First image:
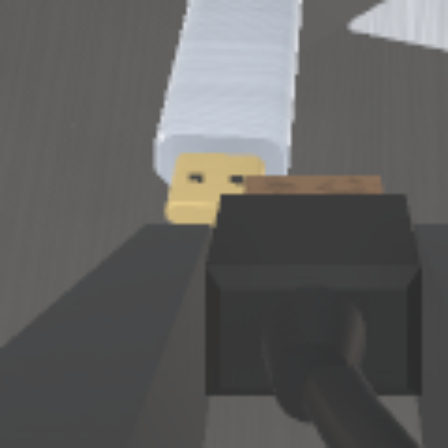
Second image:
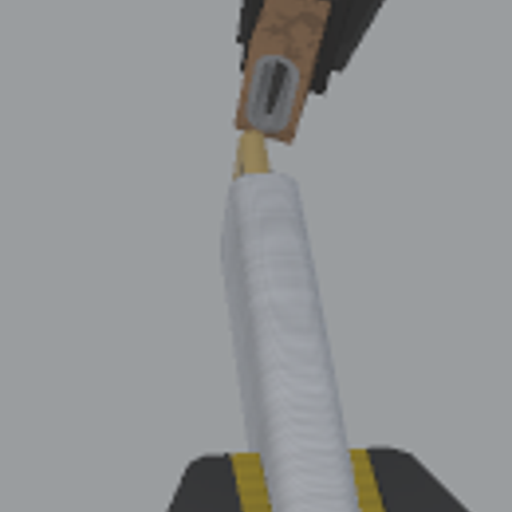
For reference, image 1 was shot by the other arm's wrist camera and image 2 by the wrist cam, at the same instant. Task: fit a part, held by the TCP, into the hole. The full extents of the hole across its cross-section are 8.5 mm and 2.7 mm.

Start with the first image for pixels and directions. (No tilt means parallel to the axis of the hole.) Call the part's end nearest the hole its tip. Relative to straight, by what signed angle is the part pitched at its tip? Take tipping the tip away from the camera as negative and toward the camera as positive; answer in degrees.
-21.4°

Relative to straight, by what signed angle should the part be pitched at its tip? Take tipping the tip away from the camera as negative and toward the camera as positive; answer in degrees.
+21.4°

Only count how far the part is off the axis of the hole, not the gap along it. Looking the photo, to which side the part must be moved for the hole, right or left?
Right

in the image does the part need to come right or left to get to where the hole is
right

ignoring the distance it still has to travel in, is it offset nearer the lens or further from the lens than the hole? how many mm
further from the lens, 1.8 mm

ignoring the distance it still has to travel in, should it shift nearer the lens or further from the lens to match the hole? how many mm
nearer the lens, 1.8 mm
